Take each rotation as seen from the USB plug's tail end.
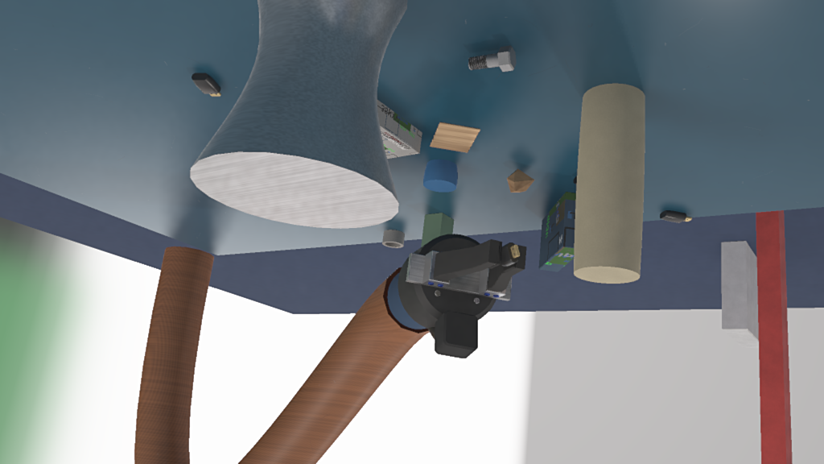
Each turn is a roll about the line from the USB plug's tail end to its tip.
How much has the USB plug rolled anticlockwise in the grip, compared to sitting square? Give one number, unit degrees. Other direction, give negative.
-21.3

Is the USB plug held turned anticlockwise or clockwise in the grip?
clockwise
